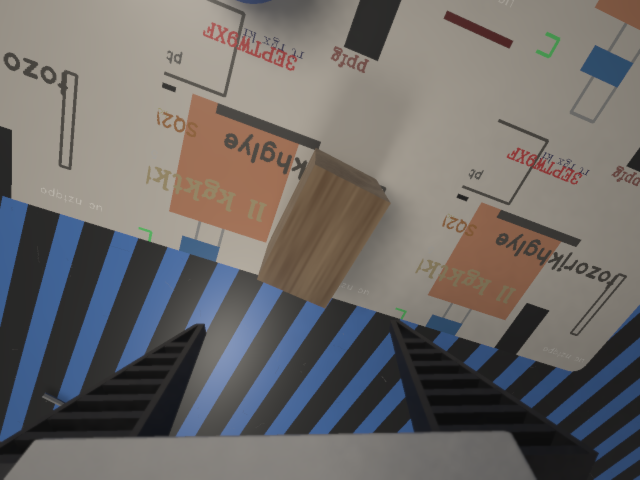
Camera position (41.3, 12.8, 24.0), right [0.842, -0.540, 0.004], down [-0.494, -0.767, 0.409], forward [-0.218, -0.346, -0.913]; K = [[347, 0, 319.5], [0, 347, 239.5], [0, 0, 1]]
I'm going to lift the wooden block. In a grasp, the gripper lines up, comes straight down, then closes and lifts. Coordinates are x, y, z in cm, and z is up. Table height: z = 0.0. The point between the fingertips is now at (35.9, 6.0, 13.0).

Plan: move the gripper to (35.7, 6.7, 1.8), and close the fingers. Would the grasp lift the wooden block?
No.

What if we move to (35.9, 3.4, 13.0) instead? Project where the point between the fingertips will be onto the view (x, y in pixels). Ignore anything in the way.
(333, 369)

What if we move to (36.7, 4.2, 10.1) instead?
(335, 307)

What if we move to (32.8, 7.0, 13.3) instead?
(217, 350)

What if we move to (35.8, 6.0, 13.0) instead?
(295, 328)

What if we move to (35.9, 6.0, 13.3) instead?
(297, 331)

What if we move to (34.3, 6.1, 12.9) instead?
(262, 341)

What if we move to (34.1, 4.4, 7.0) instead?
(292, 293)

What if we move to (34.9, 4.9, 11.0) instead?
(295, 326)
